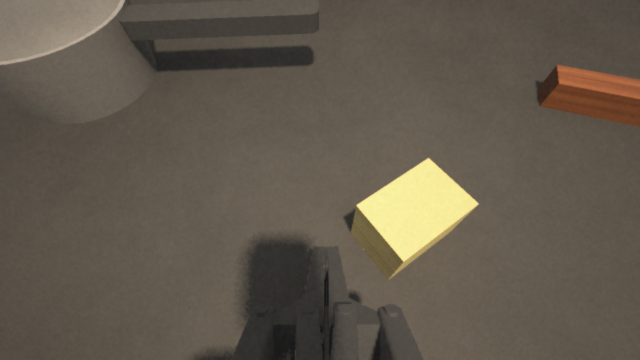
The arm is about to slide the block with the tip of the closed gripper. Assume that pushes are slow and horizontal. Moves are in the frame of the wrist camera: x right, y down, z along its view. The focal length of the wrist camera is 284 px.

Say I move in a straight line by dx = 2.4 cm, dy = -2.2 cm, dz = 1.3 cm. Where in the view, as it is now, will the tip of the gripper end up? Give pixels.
(368, 218)

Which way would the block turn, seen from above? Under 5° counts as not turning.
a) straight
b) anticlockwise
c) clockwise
c

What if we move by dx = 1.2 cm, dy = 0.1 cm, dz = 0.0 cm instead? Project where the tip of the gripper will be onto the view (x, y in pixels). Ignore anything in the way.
(349, 267)

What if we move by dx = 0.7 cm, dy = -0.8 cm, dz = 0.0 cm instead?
(338, 248)

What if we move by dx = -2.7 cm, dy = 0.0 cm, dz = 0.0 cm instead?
(274, 264)

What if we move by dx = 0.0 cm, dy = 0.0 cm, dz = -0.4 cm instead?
(326, 266)

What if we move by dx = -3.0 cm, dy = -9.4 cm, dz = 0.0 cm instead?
(267, 82)

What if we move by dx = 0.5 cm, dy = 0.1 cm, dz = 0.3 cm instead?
(334, 264)
